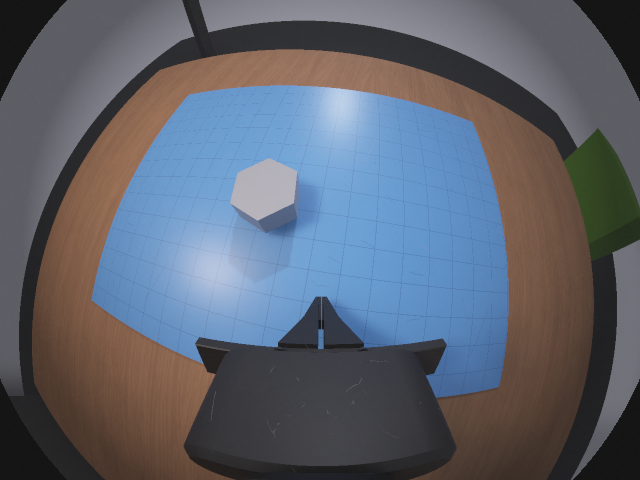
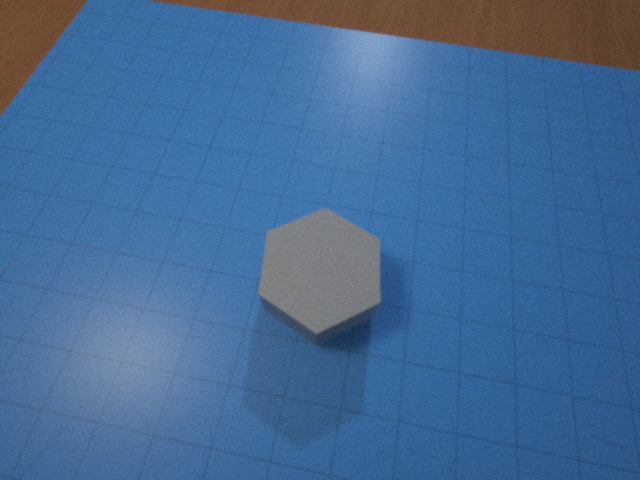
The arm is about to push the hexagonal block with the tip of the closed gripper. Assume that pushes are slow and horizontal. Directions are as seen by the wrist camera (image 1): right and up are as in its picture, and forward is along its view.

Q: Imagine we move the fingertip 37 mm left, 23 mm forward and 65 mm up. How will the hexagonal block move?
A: It slides along with almost no turn.
